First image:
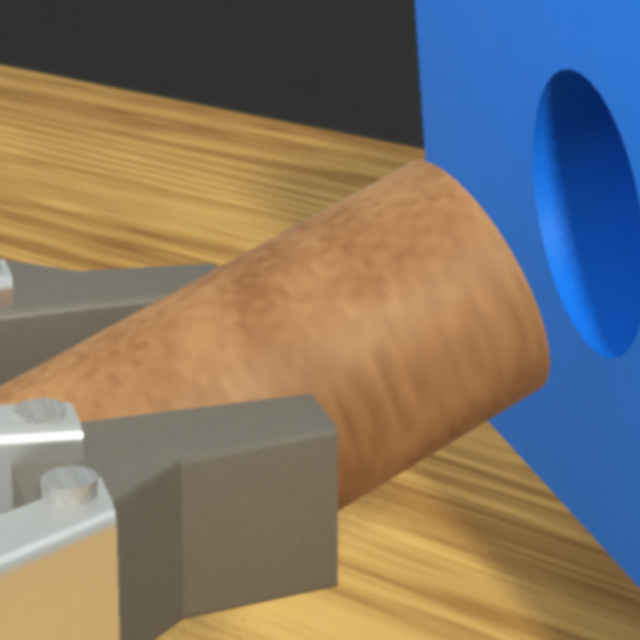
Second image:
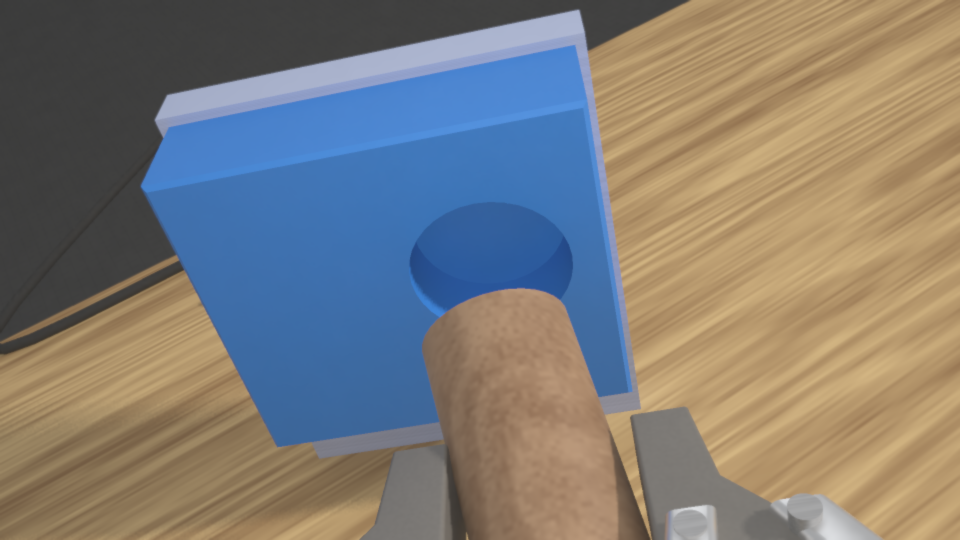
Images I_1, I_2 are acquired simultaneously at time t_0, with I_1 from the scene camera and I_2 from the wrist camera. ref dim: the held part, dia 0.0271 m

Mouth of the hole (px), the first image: (586, 213)
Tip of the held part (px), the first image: (472, 276)
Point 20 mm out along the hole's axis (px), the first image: (405, 244)
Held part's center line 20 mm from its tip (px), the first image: (311, 369)
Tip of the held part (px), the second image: (495, 335)
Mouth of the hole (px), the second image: (491, 269)
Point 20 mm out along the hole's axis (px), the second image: (494, 342)
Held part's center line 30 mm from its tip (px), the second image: (541, 486)
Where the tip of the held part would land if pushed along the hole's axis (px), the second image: (493, 289)
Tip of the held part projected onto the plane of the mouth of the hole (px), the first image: (586, 255)
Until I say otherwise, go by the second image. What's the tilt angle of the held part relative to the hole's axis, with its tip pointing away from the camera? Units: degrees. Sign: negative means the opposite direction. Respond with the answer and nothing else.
-14.3
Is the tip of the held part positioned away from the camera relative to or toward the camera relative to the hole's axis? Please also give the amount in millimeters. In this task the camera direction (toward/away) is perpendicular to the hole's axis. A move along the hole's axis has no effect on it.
Away, 5 mm
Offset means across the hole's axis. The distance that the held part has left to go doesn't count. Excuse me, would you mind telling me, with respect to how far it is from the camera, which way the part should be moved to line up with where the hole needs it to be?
Nearer the camera
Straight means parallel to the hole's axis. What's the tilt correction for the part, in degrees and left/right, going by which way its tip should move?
12.3° right
